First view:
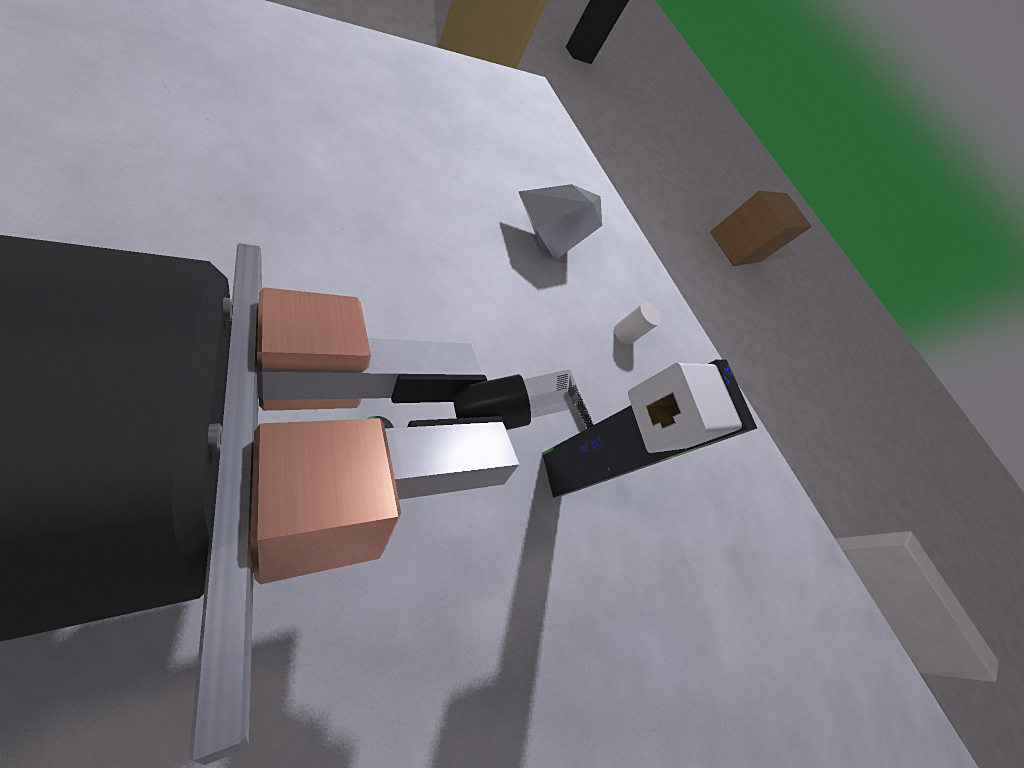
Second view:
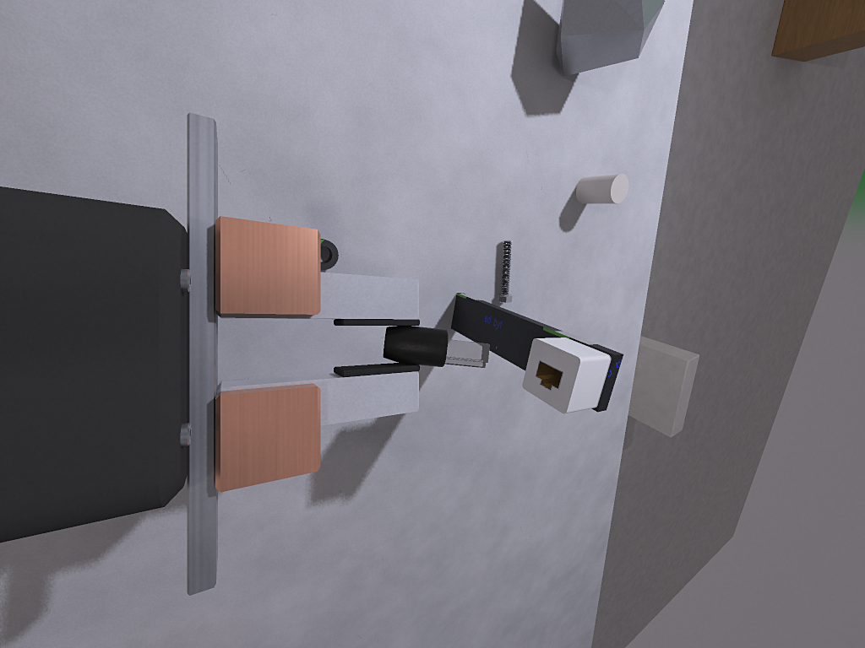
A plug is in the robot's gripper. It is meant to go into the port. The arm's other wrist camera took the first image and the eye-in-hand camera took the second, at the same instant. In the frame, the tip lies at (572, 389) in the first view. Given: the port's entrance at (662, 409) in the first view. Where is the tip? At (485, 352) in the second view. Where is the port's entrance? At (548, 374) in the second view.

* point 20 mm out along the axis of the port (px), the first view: (619, 411)
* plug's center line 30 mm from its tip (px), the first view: (477, 410)
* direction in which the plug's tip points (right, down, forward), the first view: [0.97, -0.21, 0.11]
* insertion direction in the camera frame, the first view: [0.86, 0.00, 0.50]
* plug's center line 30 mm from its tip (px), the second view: (403, 343)
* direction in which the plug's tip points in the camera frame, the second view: [0.99, 0.11, 0.07]
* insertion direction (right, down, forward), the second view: [0.86, 0.00, 0.50]
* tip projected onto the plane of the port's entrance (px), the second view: (547, 349)
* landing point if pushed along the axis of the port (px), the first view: (645, 388)

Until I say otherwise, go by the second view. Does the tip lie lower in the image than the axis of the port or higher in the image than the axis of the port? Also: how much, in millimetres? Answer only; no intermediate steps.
higher, 10.3 mm

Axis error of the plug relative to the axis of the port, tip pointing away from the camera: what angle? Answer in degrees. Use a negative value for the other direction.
-25

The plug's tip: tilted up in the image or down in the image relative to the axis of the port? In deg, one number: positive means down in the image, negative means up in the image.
10

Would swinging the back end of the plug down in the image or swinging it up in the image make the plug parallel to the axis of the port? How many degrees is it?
down, 10°

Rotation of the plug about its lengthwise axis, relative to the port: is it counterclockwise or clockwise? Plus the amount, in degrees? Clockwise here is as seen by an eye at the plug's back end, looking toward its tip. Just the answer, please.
counterclockwise, 17°

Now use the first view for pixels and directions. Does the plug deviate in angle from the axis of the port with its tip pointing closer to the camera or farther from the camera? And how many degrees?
closer, 25°
